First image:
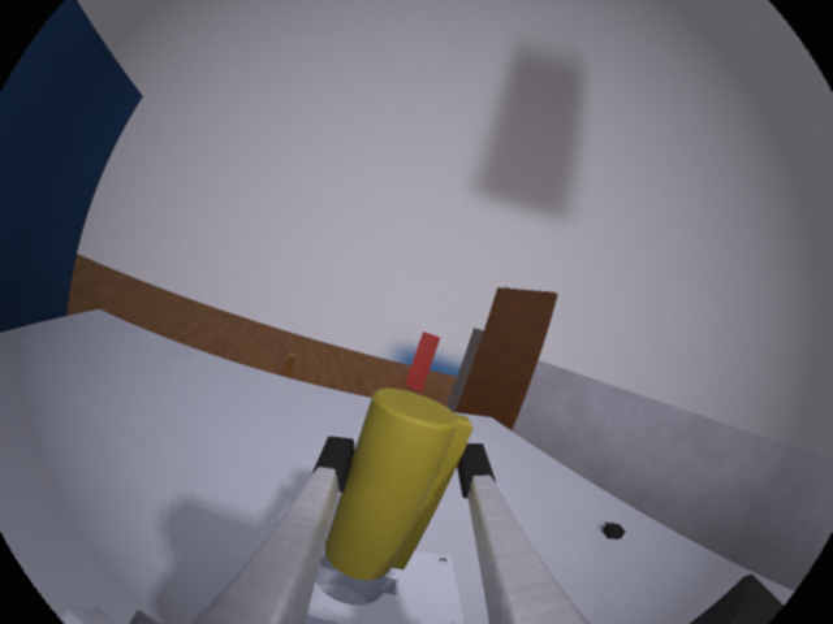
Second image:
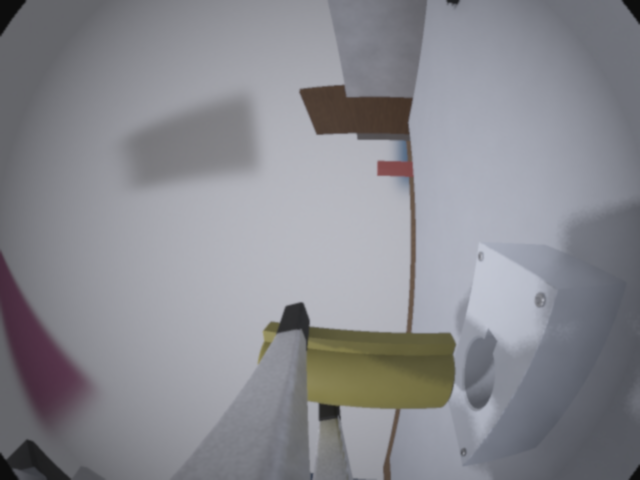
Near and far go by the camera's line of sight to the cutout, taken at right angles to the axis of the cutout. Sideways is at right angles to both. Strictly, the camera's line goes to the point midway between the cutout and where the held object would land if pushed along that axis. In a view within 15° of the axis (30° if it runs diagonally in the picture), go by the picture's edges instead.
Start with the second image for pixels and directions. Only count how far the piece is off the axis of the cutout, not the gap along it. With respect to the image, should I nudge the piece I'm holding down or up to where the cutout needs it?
down
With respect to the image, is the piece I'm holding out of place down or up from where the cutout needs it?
up
